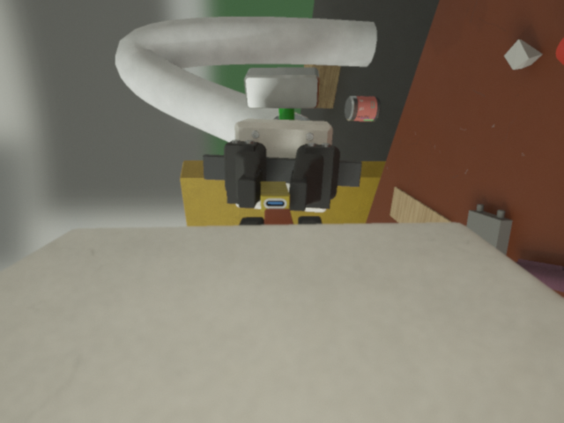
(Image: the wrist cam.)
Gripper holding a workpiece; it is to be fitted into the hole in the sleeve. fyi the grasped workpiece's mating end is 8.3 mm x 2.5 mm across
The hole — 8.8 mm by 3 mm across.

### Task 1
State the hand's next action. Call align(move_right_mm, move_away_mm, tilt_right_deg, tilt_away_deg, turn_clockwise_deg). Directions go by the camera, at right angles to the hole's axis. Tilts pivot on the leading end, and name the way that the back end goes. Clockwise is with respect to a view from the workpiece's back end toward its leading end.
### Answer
align(0.0, -0.1, 0, 0, 0)
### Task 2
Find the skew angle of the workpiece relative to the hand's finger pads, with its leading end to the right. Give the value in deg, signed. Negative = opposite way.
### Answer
-5
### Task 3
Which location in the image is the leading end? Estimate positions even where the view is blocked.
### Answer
(276, 210)
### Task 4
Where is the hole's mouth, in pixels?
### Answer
(275, 203)
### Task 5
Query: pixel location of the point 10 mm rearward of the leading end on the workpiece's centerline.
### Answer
(277, 218)
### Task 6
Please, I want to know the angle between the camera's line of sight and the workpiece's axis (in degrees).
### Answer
19 degrees
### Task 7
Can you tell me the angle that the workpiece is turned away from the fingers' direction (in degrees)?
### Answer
5 degrees
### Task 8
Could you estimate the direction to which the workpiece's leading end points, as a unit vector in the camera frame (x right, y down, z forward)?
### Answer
[-0.06, -0.32, 0.94]
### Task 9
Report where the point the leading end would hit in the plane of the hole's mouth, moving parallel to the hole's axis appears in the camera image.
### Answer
(275, 203)
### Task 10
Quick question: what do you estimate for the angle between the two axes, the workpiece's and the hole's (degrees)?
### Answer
0 degrees
